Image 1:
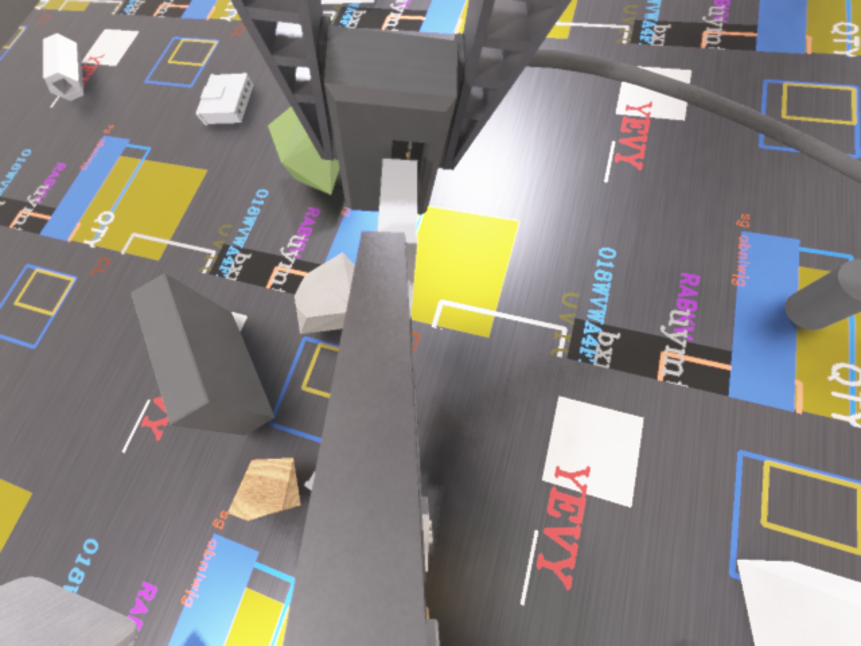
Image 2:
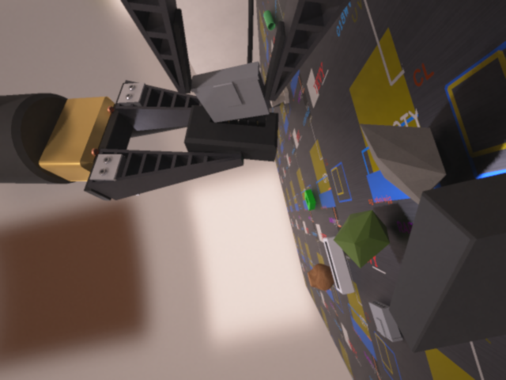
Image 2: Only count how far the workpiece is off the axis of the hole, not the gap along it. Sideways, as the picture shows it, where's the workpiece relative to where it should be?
Too far right
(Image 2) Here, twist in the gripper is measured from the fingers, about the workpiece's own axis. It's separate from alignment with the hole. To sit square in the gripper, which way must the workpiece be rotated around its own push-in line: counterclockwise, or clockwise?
It must be rotated counterclockwise, by 3 degrees.
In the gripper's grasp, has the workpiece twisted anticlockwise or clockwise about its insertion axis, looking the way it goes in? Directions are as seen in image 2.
Clockwise
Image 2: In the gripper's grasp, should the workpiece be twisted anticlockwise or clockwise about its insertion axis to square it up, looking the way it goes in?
Anticlockwise
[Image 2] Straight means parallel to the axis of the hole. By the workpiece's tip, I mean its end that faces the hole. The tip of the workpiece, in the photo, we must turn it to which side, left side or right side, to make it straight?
left
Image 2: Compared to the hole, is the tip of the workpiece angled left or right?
Right.
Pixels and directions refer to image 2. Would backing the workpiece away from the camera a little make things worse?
No
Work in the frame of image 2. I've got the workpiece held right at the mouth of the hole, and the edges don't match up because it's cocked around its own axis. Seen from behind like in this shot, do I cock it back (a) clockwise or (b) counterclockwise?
a
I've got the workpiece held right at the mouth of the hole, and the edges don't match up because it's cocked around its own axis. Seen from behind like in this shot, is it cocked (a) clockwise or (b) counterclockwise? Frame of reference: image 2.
b
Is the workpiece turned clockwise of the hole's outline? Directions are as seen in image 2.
No.
